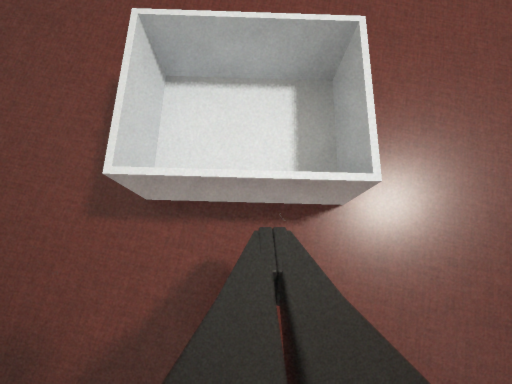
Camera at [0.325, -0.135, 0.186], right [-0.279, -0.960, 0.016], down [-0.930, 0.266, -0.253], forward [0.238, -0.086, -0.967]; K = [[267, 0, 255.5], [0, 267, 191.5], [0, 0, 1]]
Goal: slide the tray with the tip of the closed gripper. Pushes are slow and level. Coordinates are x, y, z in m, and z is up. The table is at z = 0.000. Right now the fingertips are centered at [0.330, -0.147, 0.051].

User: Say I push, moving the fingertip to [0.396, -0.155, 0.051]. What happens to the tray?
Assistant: It slides along with almost no turn.

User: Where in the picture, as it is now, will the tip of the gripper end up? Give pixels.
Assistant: [251, 124]
